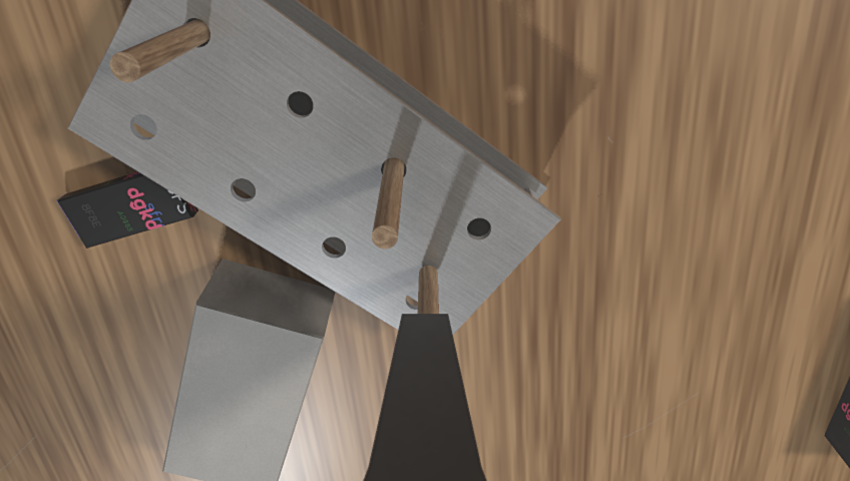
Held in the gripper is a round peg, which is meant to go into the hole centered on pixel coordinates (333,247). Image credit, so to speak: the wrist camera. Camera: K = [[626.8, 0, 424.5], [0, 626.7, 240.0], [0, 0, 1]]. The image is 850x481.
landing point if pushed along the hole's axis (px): (428, 270)
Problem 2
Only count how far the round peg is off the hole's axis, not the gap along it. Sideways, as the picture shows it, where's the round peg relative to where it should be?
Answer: Too far right
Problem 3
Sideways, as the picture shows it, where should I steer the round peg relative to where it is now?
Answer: Further left
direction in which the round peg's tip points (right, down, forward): [0.01, -0.43, 0.90]
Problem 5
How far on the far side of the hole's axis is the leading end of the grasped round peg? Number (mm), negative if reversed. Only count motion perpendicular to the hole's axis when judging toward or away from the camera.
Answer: 4
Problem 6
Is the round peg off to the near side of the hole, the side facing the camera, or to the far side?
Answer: far
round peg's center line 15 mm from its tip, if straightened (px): (428, 300)
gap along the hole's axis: 2 mm
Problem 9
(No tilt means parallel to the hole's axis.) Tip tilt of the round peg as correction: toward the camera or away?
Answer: As correction, the tip should be tilted 2° toward the camera.
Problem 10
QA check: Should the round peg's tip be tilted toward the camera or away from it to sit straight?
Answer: The tip should be tilted 2° toward the camera.
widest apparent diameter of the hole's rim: 24 px
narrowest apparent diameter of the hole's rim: 21 px
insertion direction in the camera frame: [0.00, -0.45, 0.89]
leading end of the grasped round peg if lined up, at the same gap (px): (333, 250)
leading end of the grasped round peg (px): (428, 273)
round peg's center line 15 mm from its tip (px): (428, 299)
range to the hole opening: 19.1 cm
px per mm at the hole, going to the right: 3.3
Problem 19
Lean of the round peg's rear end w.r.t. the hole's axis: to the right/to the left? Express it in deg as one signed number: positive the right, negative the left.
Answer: 0
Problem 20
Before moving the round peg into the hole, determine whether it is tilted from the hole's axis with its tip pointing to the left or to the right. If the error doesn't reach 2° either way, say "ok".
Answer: ok
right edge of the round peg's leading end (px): (437, 275)
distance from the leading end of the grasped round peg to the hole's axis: 30 mm
